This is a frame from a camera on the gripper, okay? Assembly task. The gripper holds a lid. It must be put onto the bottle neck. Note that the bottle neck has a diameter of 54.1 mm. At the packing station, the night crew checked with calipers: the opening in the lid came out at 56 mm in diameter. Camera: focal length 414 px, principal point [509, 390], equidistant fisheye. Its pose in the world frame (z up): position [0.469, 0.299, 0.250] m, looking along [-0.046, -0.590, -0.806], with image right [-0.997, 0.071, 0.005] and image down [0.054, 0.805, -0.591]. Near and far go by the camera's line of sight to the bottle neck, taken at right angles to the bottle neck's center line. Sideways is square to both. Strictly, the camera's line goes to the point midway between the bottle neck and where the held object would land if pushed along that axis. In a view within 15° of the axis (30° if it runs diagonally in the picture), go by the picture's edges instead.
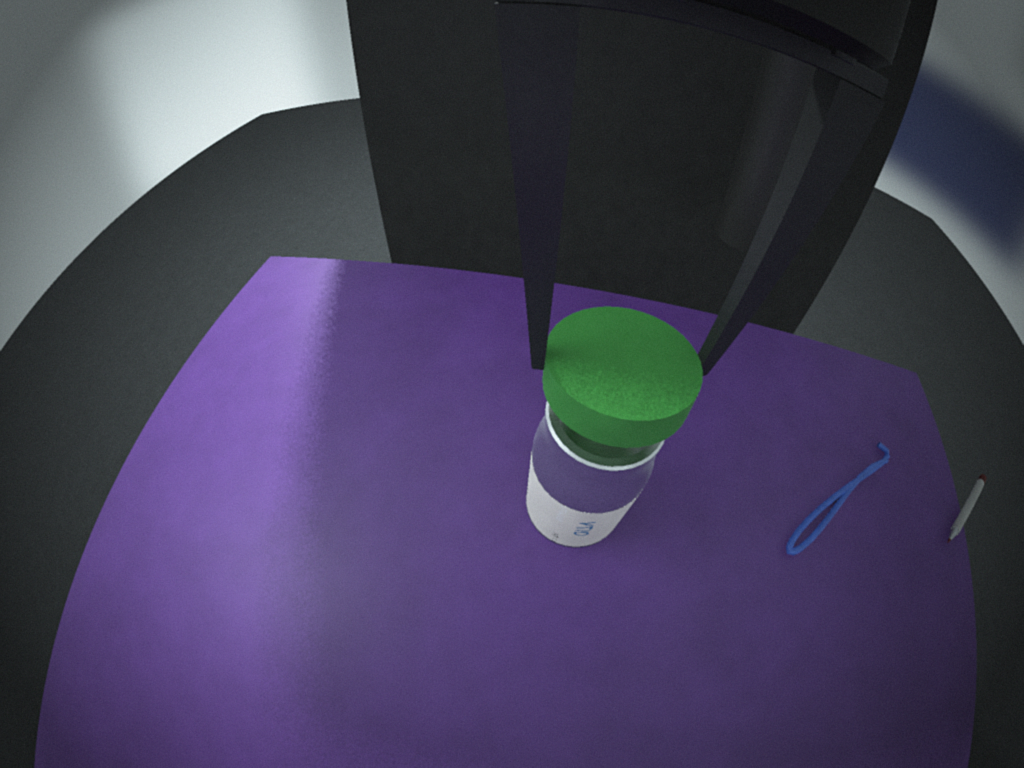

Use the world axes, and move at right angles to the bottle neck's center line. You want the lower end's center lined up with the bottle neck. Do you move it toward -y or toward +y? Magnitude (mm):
-y, 0.2 mm

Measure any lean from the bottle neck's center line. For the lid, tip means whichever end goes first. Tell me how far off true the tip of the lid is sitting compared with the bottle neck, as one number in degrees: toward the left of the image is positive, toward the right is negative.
-2°

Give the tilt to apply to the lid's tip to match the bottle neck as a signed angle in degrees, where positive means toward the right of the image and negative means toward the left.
-2°

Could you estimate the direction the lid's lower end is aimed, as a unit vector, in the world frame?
[0.00, 0.09, -1.00]

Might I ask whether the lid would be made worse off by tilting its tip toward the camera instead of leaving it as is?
Yes

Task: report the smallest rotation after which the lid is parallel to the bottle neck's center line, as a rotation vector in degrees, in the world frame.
[-5, 0, 0]

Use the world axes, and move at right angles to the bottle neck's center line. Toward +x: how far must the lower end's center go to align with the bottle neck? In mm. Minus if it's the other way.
-0.3
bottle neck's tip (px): [608, 411]
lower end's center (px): [618, 384]
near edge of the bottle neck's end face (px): [590, 462]
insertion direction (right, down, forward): [-0.01, 0.59, 0.81]
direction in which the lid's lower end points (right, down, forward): [0.00, 0.66, 0.75]
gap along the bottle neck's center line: 19.4 mm
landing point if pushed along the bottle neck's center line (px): [608, 412]
